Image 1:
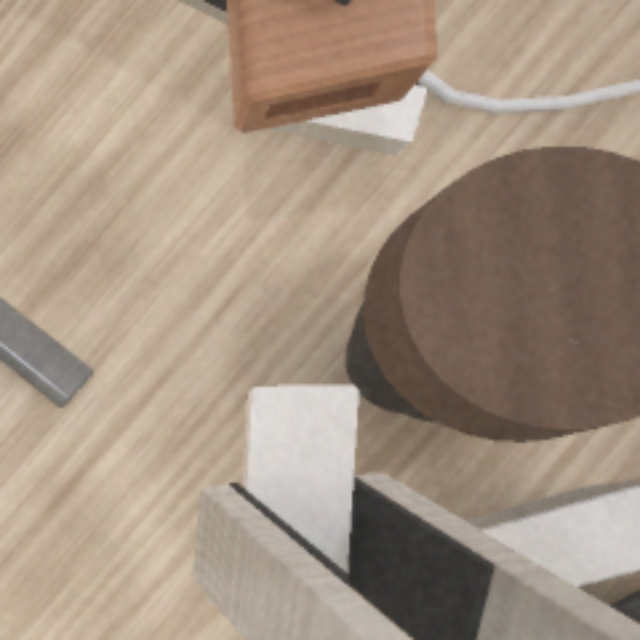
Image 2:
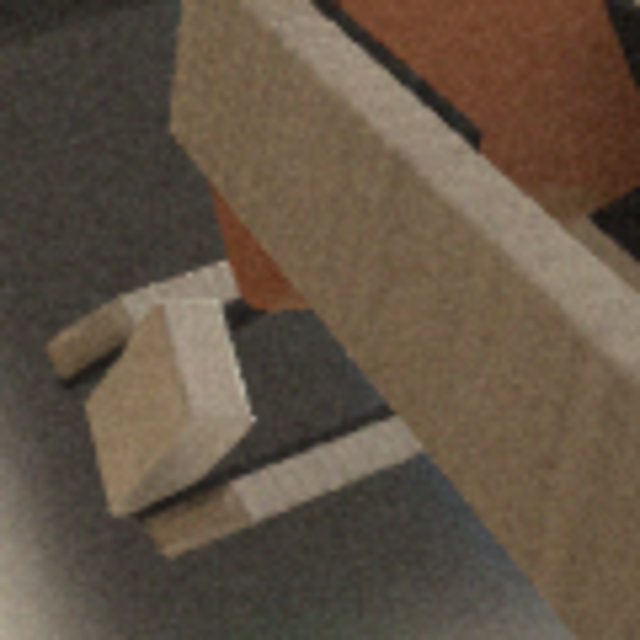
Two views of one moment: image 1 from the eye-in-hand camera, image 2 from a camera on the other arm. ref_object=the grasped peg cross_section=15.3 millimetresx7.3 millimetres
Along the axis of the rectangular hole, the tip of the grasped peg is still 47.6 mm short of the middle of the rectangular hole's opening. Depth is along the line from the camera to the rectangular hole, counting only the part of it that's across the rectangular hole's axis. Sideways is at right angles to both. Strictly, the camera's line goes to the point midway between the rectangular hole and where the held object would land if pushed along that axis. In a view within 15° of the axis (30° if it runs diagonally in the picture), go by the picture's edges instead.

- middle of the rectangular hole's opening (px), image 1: (321, 102)
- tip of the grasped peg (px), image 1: (301, 387)
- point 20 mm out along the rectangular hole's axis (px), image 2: (237, 243)
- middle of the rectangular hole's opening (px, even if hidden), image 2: (311, 180)
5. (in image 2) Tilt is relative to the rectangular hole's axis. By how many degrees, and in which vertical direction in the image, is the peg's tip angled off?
6° up
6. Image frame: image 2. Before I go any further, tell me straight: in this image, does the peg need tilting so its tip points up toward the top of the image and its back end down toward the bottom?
No
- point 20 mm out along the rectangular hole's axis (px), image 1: (327, 222)
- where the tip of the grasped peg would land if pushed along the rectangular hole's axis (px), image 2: (377, 238)
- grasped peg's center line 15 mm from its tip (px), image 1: (295, 475)
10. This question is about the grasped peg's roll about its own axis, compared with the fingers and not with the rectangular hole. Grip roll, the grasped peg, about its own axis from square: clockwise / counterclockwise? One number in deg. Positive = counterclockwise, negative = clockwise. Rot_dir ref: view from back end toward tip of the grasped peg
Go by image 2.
19
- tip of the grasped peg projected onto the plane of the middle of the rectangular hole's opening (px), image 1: (285, 101)
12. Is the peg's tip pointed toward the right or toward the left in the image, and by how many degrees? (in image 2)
Toward the left, 2°
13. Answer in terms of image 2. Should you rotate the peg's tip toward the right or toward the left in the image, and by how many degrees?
Toward the right, 2°
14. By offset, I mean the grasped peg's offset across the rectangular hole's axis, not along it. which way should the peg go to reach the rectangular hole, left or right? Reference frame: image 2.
left
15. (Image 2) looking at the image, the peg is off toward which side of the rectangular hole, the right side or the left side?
the right side
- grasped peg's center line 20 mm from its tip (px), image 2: (162, 411)
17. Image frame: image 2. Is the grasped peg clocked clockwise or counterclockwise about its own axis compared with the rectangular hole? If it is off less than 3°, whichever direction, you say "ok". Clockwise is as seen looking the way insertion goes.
ok
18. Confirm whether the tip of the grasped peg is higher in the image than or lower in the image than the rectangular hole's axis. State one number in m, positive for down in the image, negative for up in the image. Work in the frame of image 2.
0.006
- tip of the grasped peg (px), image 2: (205, 358)
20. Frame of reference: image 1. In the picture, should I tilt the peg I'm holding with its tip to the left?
Yes
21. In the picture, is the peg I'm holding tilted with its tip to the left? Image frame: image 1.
No
